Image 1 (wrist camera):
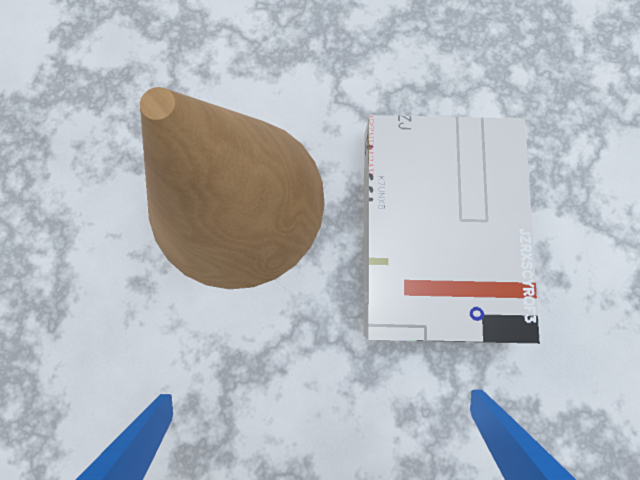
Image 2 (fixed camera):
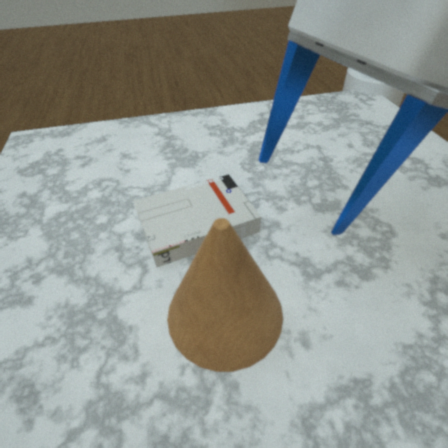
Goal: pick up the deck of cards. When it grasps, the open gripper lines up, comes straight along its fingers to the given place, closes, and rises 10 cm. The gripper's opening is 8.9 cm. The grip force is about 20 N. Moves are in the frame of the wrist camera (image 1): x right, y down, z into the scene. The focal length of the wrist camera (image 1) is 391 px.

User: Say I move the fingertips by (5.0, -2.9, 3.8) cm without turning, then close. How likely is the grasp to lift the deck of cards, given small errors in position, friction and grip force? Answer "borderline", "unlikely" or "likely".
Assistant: borderline

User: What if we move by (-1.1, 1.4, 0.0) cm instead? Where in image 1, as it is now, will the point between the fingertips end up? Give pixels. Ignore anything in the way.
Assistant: (284, 450)

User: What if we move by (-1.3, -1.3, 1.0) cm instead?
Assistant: (282, 350)

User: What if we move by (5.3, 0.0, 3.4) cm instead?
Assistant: (458, 365)
